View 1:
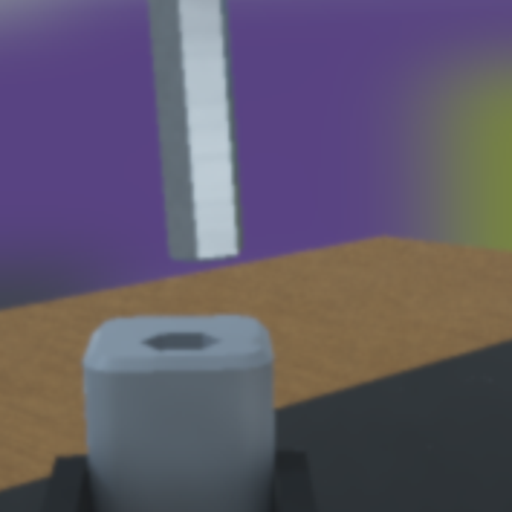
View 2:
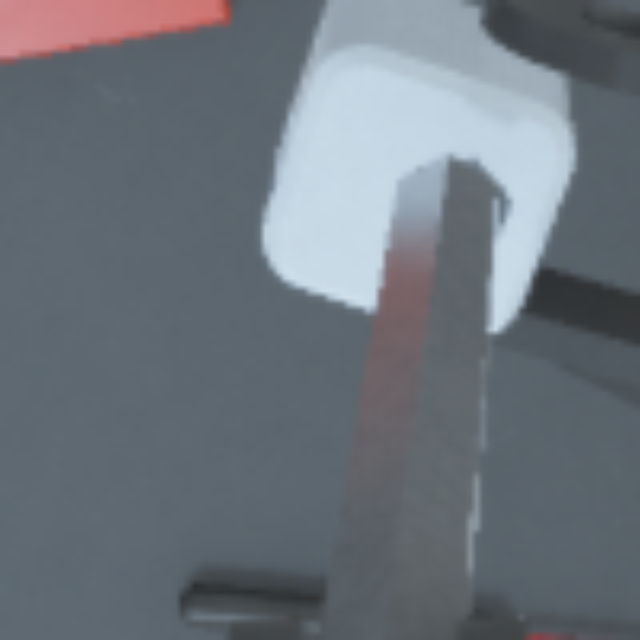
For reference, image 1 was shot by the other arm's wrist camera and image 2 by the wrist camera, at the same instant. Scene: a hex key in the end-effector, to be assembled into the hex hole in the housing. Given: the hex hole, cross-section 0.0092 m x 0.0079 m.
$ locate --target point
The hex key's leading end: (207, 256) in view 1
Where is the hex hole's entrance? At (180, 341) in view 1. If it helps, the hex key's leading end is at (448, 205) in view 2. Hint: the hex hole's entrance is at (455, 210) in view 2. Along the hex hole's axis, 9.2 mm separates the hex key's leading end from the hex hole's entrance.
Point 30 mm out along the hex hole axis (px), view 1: (171, 60)
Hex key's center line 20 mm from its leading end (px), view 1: (193, 68)
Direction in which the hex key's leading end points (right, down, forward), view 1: [0.05, 0.96, 0.28]
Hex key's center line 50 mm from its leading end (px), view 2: (410, 510)
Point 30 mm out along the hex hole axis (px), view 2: (453, 352)
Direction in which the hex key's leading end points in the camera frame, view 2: [-0.02, -0.45, 0.89]
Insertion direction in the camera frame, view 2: [-0.05, -0.41, 0.91]
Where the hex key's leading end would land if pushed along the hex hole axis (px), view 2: (449, 167)
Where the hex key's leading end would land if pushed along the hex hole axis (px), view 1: (209, 337)
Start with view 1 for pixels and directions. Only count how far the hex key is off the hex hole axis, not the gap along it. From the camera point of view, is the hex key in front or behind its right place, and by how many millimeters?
Behind, 1.5 mm
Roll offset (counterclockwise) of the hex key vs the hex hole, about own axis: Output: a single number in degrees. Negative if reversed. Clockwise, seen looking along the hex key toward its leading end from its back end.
18.7
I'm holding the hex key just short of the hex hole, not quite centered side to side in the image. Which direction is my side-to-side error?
Rightward.
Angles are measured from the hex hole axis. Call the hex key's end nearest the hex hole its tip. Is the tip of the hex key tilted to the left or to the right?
The tip is tilted to the right.
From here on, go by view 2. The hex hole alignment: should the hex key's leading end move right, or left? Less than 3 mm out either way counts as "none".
none
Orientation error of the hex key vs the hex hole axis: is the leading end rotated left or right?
Right
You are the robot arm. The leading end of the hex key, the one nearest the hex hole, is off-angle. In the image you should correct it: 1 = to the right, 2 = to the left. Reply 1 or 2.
2
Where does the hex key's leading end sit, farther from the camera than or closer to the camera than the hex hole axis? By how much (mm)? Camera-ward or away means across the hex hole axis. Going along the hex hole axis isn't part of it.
Closer, 3.5 mm
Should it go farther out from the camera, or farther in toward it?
Farther out from the camera, 3.5 mm.
